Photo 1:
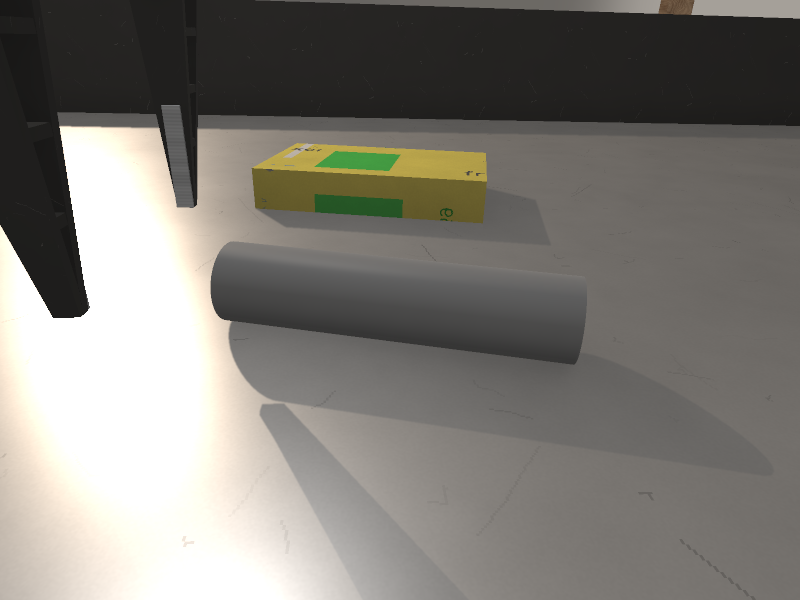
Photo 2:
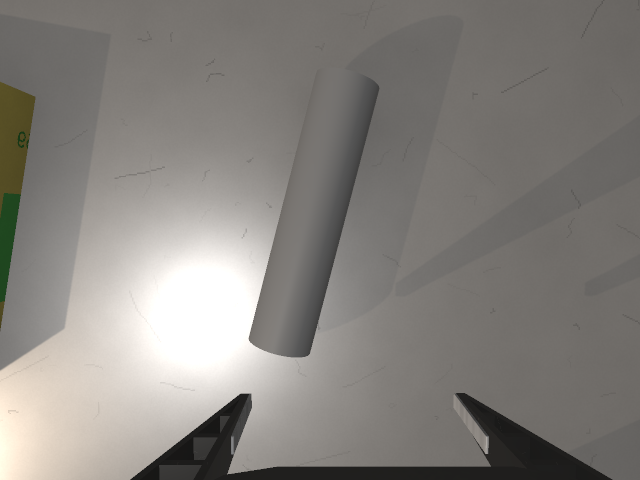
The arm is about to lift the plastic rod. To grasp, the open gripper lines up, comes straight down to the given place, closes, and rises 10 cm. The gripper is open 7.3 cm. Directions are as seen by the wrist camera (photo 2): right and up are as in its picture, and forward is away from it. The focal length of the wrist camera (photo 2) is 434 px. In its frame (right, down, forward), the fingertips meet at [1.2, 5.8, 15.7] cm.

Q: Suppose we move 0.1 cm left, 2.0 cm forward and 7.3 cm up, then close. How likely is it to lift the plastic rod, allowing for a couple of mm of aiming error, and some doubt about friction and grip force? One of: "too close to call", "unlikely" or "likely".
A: likely

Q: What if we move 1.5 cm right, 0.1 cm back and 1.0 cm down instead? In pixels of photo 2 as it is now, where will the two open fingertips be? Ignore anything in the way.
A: [293, 428] and [497, 428]
